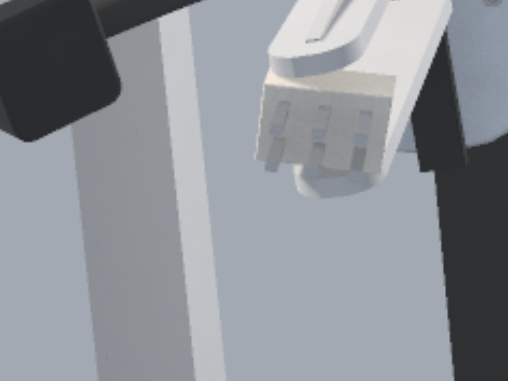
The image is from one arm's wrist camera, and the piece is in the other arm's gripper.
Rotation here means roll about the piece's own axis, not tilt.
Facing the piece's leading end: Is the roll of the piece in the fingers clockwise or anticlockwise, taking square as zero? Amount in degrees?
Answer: 17 degrees clockwise
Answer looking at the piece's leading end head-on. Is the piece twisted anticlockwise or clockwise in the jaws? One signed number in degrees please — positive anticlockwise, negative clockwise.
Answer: -17
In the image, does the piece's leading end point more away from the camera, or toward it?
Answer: Toward
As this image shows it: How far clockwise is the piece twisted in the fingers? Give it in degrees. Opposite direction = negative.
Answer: 17
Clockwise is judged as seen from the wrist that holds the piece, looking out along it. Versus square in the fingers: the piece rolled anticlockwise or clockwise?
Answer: Anticlockwise
